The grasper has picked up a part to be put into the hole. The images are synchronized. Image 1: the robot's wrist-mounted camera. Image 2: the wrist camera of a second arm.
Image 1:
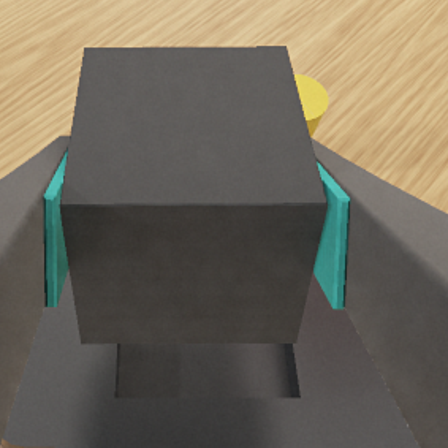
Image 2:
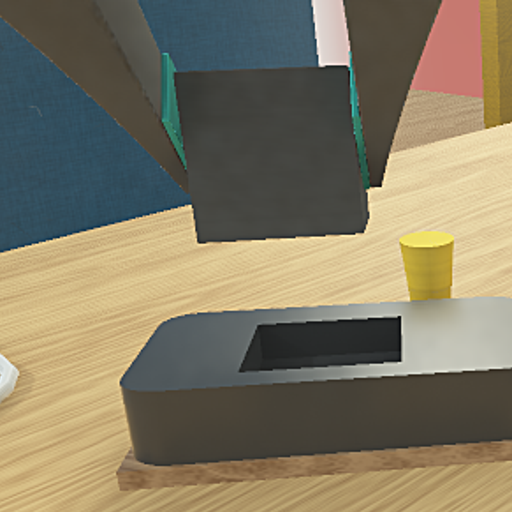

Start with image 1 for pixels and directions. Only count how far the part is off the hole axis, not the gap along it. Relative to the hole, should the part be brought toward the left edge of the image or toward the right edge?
It should be brought toward the right edge.
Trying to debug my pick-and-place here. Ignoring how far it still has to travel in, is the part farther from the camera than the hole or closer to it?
Closer
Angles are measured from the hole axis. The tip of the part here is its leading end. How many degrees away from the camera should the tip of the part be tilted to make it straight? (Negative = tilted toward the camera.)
5.7°
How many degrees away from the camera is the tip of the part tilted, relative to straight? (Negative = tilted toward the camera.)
-5.7°
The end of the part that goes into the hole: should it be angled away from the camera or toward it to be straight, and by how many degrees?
Away from the camera, 5.7°
